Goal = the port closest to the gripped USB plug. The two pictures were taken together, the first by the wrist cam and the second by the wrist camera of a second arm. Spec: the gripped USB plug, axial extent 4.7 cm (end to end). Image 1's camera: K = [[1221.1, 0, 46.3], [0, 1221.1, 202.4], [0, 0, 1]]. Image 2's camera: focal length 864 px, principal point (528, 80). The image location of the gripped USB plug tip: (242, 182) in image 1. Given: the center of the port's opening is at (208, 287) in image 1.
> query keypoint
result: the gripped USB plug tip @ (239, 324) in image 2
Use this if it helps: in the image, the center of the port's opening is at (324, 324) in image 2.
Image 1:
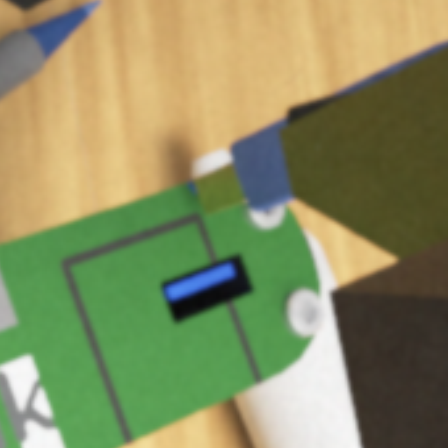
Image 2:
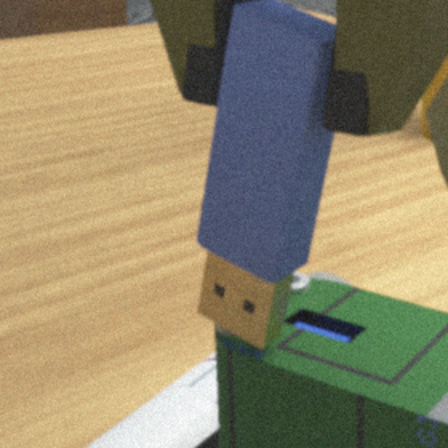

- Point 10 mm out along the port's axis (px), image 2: (324, 265)
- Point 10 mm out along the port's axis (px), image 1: (263, 270)
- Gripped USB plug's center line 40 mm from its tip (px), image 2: (285, 71)
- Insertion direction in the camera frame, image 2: [-0.06, 0.97, 0.25]
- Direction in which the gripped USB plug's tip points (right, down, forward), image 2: [-0.26, 0.91, 0.32]
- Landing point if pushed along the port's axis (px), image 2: (239, 343)
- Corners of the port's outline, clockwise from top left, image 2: (281, 321), (301, 307), (368, 327), (349, 343)

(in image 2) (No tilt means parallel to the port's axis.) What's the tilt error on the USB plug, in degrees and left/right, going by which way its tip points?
10° left

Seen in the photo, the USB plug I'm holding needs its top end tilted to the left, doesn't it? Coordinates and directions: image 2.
Yes

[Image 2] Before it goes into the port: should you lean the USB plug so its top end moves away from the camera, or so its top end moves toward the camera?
away
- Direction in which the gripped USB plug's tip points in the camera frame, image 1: [-0.29, 0.17, 0.94]
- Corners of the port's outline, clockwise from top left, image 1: (158, 283), (240, 252), (255, 291), (174, 325)
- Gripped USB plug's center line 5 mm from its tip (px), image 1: (262, 173)

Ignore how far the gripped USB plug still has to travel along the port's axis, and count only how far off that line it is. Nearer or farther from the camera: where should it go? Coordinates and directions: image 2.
farther

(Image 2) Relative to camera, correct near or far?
Far
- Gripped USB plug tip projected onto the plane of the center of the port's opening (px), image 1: (227, 188)

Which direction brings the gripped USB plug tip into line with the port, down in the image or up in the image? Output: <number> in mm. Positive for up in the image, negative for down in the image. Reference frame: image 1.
-10.0
